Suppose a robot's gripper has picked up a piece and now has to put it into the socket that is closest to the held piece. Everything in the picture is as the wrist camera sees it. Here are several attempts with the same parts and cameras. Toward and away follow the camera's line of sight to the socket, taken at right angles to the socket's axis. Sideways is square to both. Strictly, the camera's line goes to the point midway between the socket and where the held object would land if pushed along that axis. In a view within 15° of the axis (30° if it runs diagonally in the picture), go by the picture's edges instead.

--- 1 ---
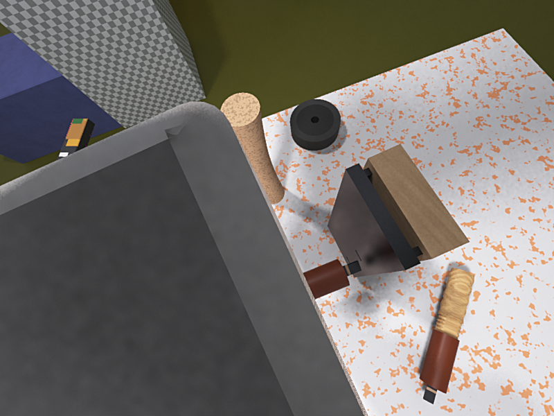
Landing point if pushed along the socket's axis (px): (362, 263)

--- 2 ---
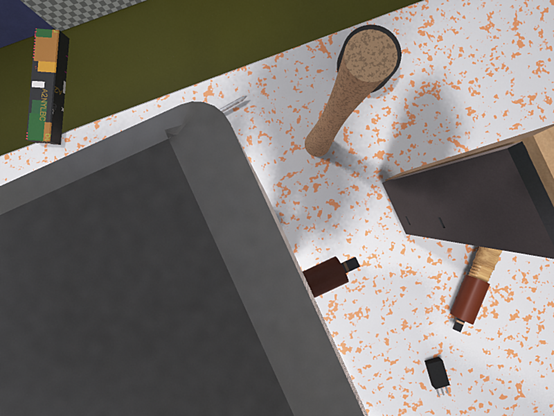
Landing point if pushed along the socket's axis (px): (441, 222)

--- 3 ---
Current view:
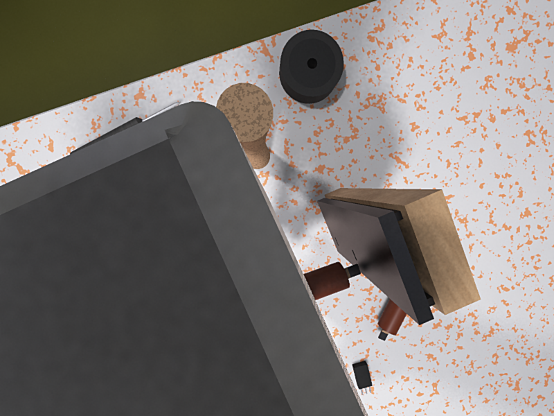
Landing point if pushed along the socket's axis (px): (359, 268)

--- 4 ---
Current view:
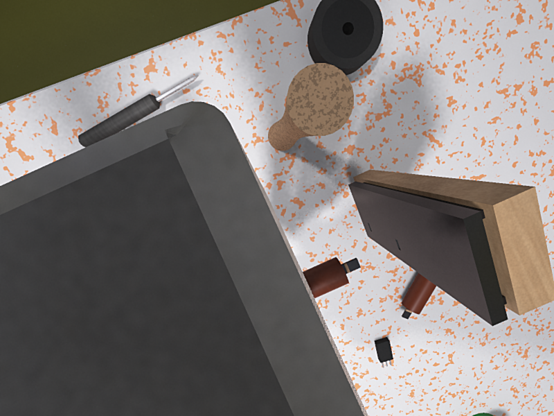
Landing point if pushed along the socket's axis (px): (398, 244)

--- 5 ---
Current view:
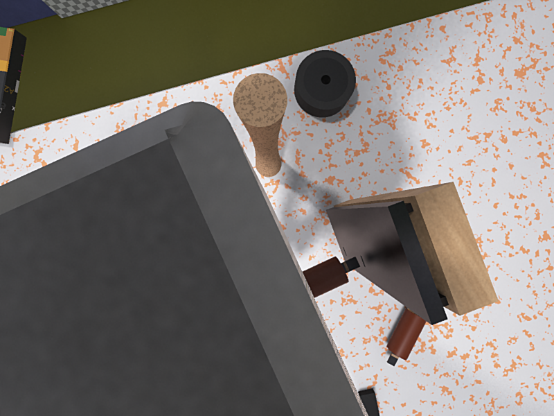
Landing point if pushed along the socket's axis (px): (361, 260)

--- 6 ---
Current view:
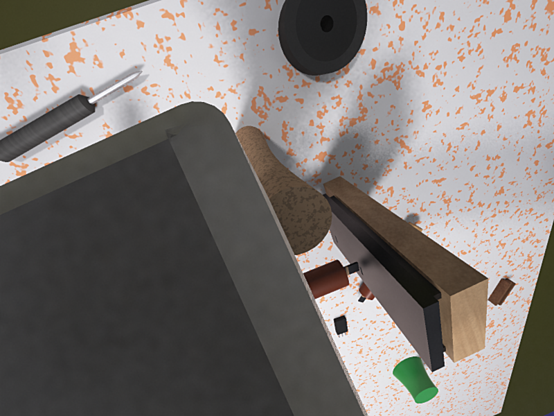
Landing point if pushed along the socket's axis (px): (359, 265)

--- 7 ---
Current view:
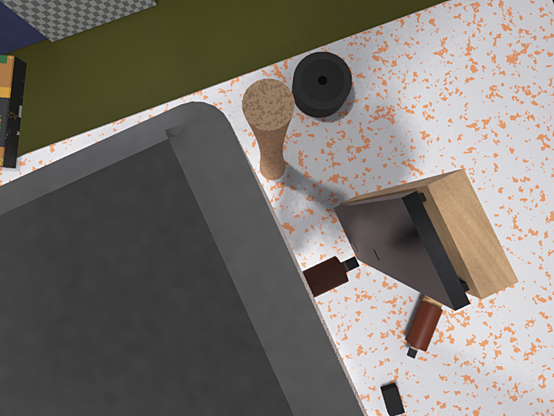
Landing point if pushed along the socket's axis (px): (374, 252)

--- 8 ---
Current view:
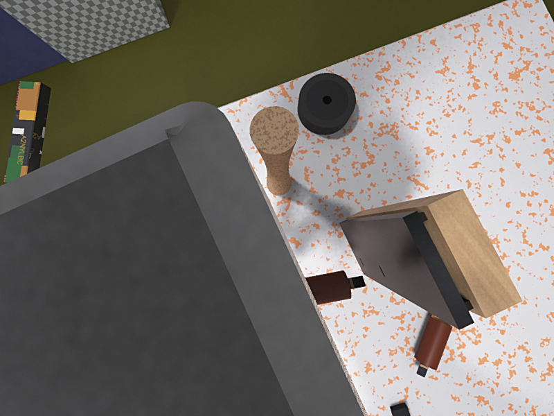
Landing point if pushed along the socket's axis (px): (383, 272)
